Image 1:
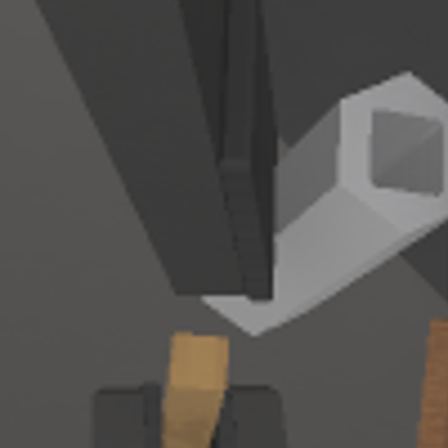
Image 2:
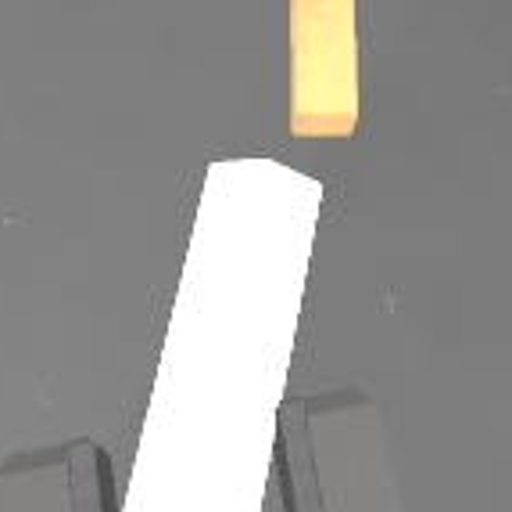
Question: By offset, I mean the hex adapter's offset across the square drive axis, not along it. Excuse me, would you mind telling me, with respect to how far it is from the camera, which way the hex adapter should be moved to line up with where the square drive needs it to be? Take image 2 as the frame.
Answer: Nearer the camera
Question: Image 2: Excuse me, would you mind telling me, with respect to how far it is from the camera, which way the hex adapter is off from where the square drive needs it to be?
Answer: Too far from the camera
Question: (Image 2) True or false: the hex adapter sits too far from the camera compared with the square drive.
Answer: True
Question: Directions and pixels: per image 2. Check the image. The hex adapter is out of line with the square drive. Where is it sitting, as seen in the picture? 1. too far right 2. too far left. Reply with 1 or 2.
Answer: 2
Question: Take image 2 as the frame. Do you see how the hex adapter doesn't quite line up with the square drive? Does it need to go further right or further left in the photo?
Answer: It needs to go further right.
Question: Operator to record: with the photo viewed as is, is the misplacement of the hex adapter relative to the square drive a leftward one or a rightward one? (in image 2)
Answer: Leftward
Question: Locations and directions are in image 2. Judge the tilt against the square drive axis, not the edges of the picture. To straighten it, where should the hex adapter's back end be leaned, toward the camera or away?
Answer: It should be leaned away from the camera.
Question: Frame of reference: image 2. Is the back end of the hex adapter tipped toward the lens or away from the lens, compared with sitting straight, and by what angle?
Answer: Toward the lens, 8°
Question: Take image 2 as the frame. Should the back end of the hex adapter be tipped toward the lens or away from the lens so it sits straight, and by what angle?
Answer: Away from the lens, 8°
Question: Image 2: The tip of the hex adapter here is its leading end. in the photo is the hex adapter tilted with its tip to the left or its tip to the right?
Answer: right
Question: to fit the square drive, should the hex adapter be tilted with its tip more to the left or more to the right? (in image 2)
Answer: left
